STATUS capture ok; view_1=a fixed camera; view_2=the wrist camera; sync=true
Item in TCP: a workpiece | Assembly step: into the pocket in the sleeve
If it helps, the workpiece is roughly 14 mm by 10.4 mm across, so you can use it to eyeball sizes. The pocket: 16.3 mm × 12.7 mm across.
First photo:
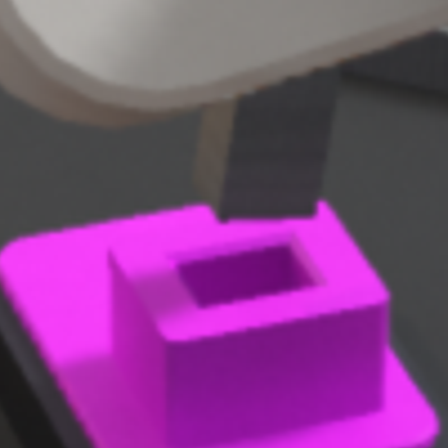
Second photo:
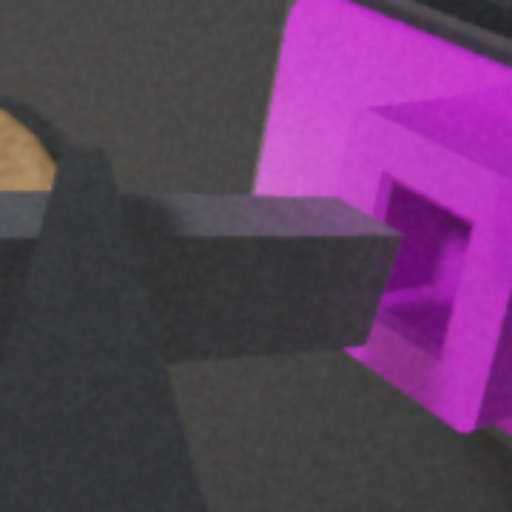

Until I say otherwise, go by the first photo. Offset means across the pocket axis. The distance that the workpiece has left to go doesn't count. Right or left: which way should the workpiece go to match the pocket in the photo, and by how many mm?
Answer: Left, 0.9 mm
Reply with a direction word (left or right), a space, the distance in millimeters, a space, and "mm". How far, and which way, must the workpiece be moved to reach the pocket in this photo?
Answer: left 0.9 mm
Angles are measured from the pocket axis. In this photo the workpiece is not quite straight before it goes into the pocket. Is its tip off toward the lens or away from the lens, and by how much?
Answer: Toward the lens, 3°
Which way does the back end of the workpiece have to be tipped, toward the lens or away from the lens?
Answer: Toward the lens
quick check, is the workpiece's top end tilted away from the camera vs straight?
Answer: yes
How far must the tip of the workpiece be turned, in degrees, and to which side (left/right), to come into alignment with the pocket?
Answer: 9 degrees, right
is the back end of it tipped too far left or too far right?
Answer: right
